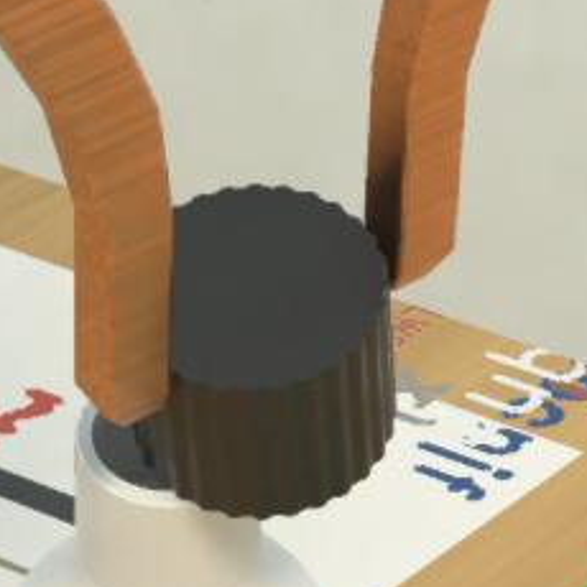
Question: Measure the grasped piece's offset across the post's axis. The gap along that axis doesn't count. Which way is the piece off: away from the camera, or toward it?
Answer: away

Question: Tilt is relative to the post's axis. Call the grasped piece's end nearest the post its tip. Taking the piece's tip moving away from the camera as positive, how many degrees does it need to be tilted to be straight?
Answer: -3°

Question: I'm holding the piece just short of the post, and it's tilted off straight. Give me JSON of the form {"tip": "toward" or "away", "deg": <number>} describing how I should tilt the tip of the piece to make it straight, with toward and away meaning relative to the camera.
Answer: {"tip": "toward", "deg": 3}

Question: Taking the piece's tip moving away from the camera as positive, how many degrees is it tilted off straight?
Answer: 3°

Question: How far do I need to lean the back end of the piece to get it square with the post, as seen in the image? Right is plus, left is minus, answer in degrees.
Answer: 4°

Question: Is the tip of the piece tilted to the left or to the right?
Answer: The tip is tilted to the right.

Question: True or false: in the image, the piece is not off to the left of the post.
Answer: True

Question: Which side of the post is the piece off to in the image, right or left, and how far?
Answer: Right, 6.4 mm

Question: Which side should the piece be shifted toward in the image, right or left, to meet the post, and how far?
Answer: Left, 6.4 mm
